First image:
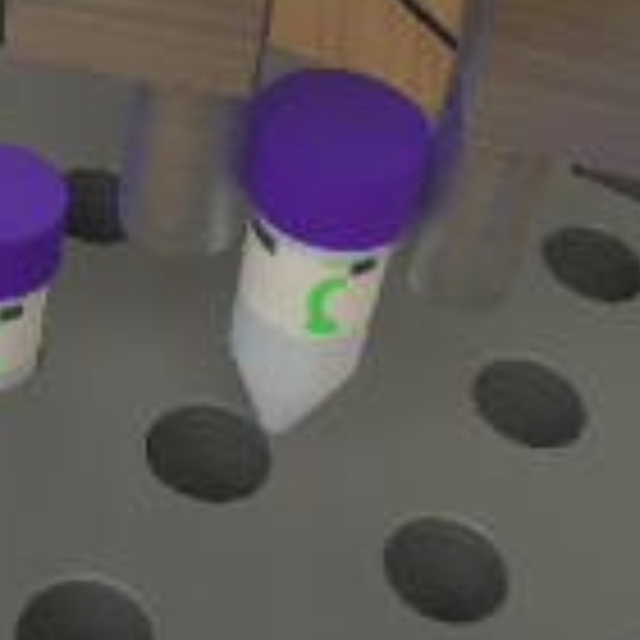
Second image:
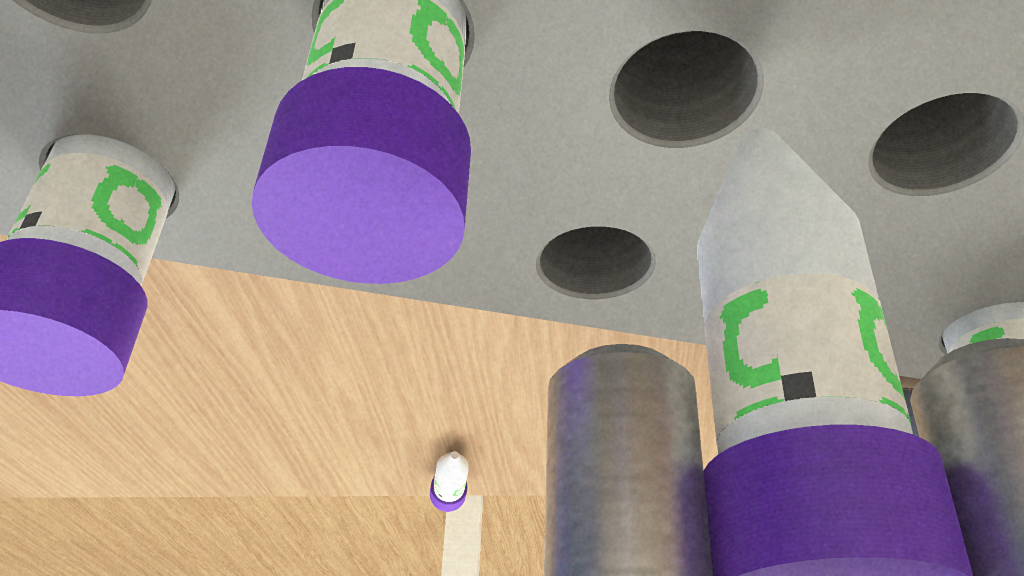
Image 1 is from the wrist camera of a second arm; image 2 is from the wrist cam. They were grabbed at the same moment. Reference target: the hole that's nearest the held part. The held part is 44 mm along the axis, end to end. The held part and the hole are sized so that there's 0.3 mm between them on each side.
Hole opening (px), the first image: [209, 449]
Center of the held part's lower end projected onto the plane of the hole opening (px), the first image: [264, 461]

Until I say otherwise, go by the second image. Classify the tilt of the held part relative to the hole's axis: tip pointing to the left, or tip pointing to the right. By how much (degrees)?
Right, 1°

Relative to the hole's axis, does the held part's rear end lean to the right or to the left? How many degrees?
Left, 1°

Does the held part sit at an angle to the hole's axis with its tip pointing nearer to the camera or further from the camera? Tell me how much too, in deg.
Nearer, 1°
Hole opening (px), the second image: [685, 93]
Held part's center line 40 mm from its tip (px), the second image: [828, 537]
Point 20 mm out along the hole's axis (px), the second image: [705, 240]
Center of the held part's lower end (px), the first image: [275, 420]
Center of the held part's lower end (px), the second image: [759, 141]
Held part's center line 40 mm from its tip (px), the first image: [338, 155]
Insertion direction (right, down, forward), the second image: [0.03, -0.80, 0.59]
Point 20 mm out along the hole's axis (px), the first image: [236, 330]
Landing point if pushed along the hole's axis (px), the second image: [749, 91]
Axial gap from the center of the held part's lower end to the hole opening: 7.4 mm

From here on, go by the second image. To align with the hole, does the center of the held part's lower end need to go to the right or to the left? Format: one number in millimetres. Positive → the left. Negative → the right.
6.4

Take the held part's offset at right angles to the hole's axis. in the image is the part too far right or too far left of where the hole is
too far right
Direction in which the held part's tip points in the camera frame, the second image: [0.04, -0.81, 0.58]
